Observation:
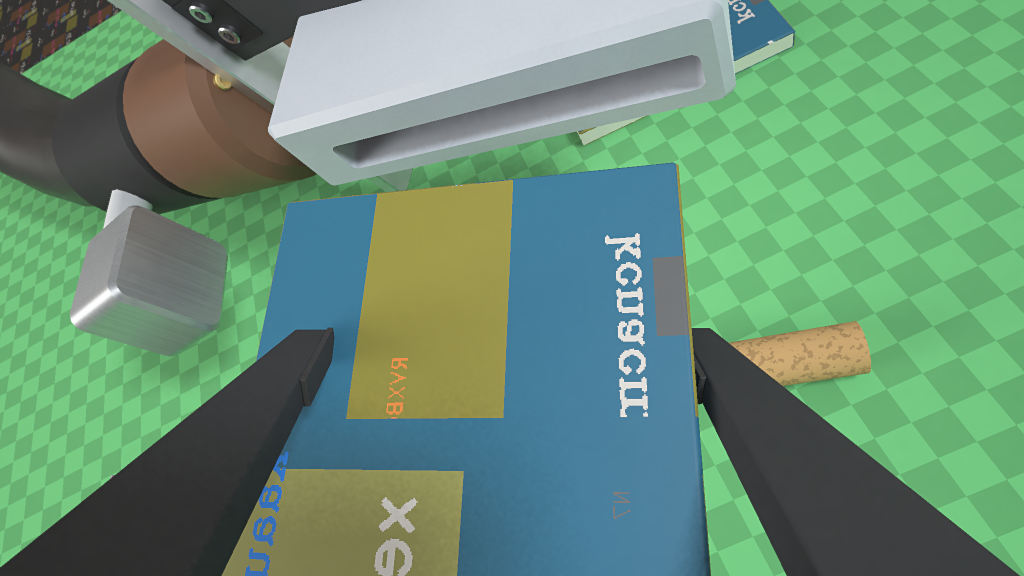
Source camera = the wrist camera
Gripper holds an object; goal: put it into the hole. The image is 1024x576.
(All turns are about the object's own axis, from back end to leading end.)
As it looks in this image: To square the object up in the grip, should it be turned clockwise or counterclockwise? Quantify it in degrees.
14.6 degrees clockwise
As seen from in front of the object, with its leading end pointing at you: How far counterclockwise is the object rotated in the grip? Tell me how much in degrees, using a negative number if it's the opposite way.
-14.6
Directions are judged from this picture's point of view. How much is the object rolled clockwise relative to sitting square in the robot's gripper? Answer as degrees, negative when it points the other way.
-14.6
